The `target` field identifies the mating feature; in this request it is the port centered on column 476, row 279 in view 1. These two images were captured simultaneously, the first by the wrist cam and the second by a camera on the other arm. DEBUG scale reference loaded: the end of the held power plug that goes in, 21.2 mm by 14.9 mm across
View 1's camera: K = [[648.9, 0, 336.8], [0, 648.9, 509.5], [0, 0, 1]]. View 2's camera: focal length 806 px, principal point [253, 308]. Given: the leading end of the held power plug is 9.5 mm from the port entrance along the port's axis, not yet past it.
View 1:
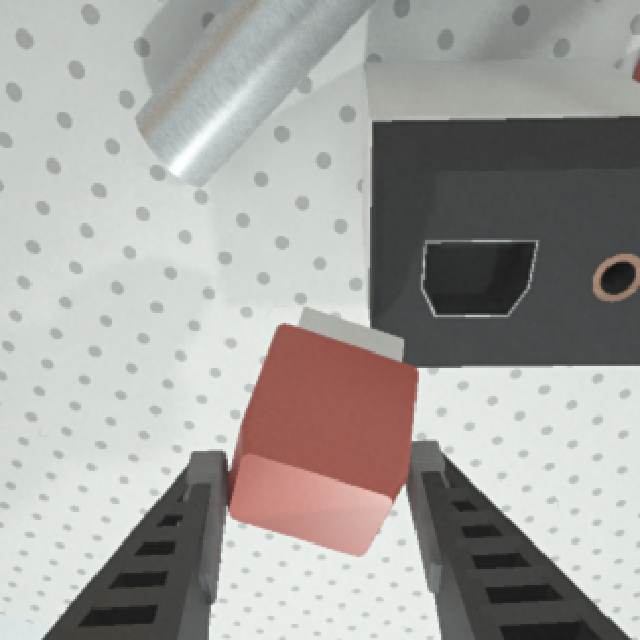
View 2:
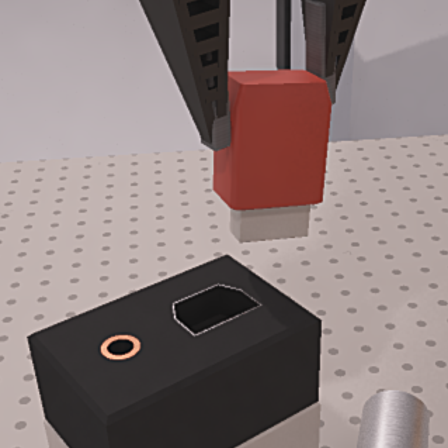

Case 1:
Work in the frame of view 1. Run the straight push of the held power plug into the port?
No. Swing the held power plug's back end 8° right and 2° toward the camera, pivoting on its tip. Turn it 17° counterclockwise, as seen from its back end. Move the held power plug 28.9 mm right and 5.1 mm toward the camera. Then slide it straight in.
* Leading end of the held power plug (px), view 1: [344, 351]
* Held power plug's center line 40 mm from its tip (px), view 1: [312, 488]
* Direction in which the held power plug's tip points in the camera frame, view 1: [0.14, -0.73, 0.67]
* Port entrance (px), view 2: [212, 306]
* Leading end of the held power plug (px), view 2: [265, 230]
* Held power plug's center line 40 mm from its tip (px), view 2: [273, 93]
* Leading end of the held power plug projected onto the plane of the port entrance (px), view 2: [265, 257]
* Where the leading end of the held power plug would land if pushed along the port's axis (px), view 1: [344, 329]
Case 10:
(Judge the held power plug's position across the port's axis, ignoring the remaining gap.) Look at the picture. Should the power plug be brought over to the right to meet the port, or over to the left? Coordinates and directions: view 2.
left
